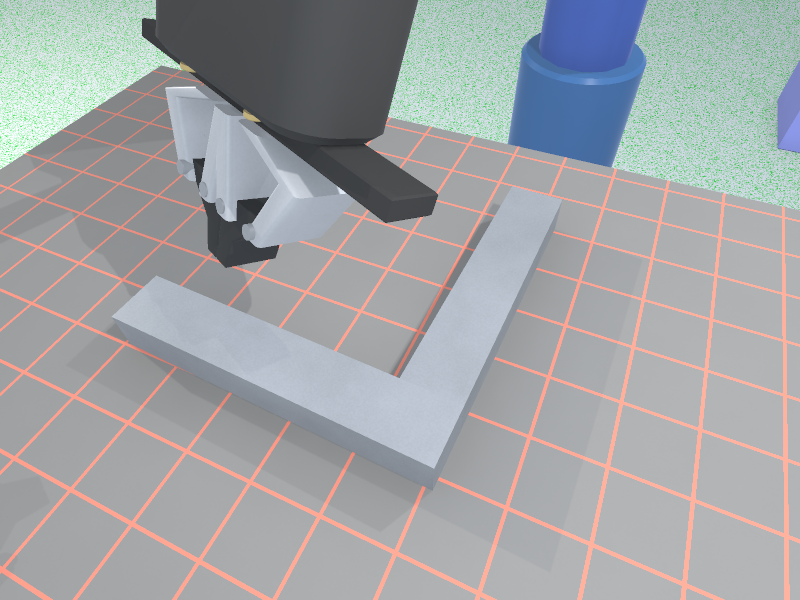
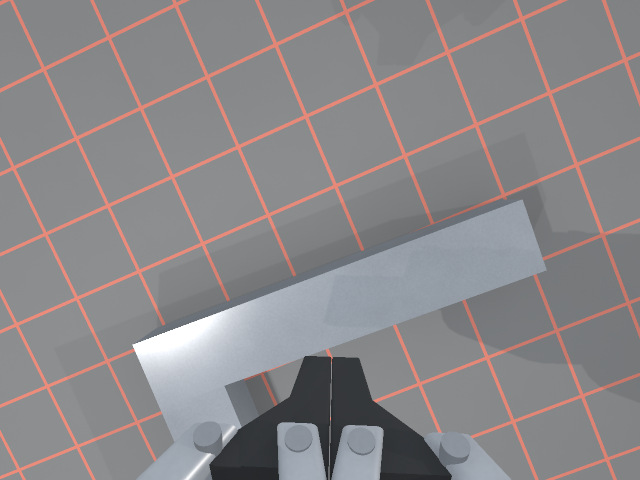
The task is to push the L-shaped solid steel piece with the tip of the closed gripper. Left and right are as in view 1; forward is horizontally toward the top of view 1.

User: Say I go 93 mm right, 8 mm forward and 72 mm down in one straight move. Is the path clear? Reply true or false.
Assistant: false
